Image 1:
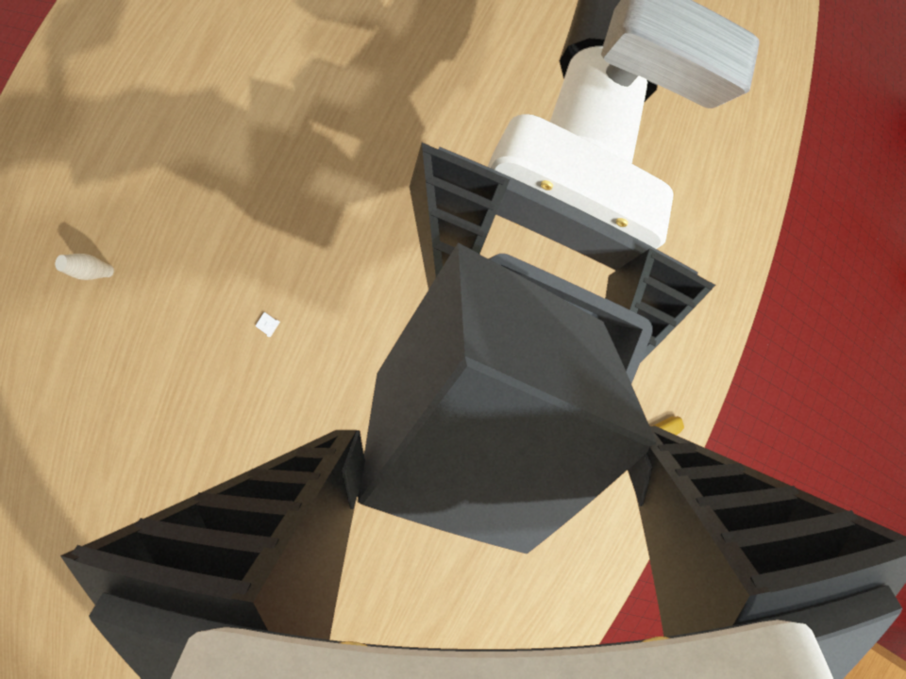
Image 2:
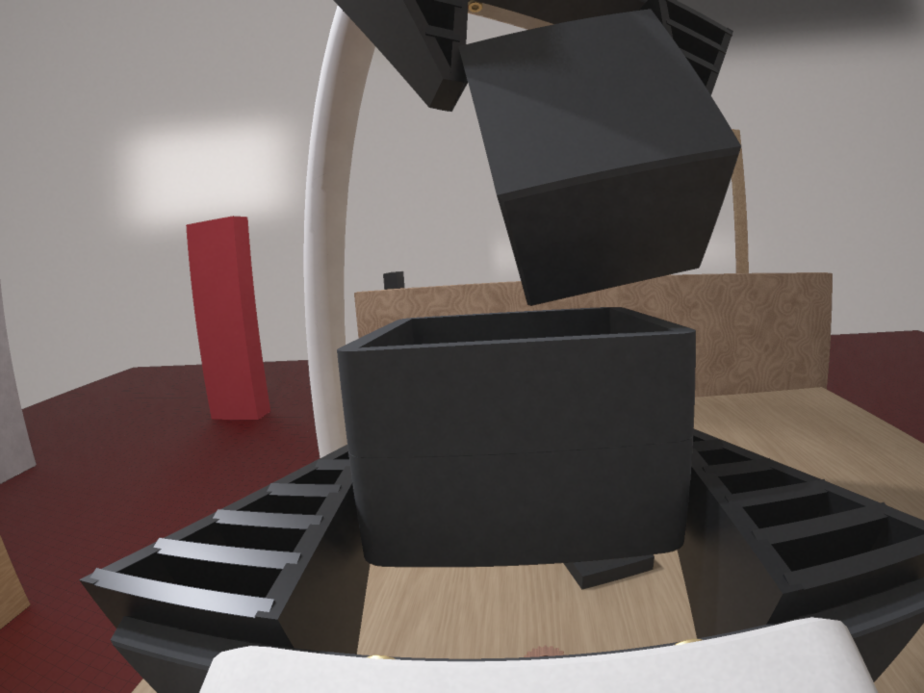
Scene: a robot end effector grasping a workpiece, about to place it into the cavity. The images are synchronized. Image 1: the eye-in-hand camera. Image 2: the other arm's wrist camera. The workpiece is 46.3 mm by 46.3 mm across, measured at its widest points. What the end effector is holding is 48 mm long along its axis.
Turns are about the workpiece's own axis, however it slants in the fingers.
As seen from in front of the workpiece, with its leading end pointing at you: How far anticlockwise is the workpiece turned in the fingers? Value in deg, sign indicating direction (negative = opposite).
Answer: 33

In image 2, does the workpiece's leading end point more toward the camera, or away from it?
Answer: toward

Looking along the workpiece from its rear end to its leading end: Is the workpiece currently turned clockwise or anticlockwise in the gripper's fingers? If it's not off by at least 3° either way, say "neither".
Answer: clockwise
